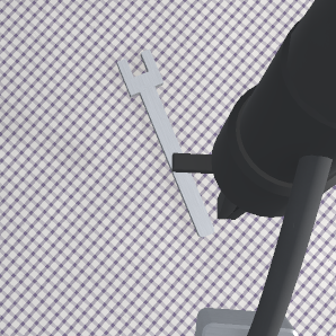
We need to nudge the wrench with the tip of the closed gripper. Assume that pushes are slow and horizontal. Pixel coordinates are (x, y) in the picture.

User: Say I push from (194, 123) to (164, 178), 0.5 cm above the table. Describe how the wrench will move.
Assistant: It slides, and turns clockwise by about 20° (seen from above).
